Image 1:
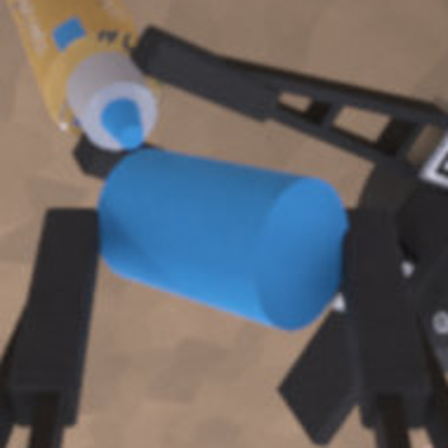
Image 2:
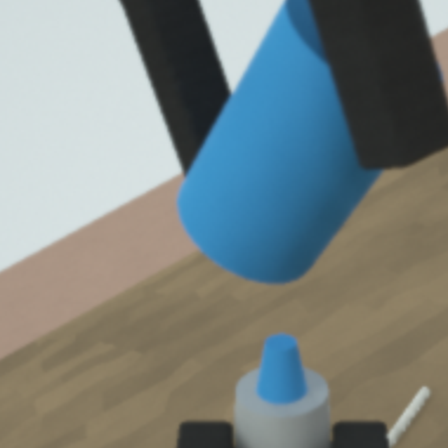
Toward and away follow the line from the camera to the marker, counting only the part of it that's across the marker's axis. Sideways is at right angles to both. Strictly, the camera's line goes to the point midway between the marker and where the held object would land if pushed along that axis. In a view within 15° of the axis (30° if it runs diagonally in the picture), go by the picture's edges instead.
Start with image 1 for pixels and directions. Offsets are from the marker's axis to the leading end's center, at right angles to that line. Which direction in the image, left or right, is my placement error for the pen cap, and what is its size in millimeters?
Left, 3.6 mm

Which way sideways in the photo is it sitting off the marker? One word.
left

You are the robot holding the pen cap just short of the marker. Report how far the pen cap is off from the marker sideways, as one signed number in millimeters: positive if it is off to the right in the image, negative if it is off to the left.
-3.6 mm

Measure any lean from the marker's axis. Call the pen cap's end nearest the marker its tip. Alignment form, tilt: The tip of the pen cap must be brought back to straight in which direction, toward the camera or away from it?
The tip must be brought back 3° toward the camera.

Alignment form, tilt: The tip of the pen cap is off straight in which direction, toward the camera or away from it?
The tip is off straight by 3° away from the camera.

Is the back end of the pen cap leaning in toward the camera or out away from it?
toward

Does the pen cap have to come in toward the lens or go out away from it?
in

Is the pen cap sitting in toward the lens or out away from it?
out

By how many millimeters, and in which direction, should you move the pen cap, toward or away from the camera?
2.0 mm toward the camera

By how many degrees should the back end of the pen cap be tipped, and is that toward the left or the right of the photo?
33°, toward the left.

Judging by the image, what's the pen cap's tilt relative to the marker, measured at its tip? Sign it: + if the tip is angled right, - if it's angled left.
-33°

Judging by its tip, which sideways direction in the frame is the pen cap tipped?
Left
